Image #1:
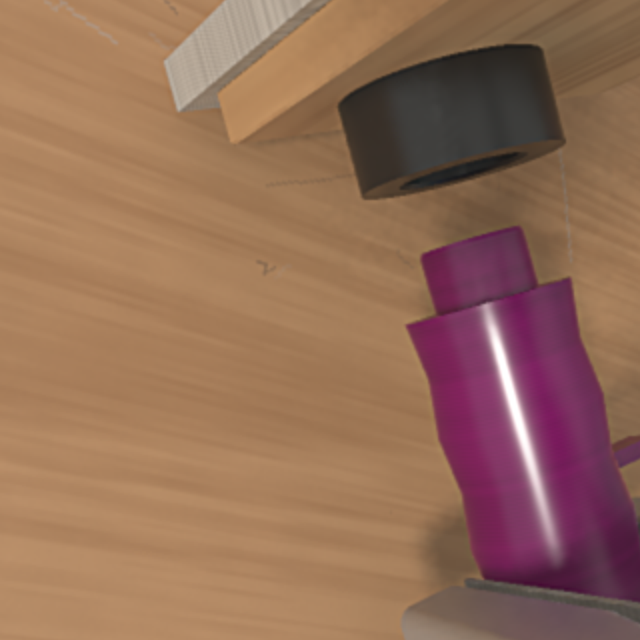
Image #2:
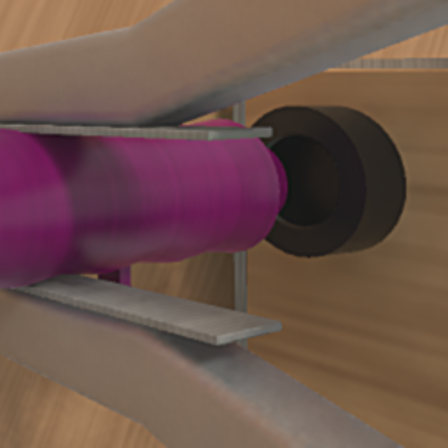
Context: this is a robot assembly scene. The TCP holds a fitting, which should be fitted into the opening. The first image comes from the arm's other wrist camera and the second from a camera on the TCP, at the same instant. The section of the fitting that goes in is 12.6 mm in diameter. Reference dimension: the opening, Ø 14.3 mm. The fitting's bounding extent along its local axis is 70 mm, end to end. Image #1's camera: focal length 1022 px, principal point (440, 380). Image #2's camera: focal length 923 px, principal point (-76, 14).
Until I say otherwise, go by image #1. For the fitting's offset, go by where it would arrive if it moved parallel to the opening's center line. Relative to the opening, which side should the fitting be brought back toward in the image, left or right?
Right
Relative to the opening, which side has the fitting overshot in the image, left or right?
Left
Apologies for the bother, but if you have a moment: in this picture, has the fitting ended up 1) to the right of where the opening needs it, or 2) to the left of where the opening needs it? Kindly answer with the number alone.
2
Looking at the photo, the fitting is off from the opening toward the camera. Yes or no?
No
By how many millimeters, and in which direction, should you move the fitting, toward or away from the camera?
2 mm toward the camera
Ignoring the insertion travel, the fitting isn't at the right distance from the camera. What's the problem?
It's too far from the camera.
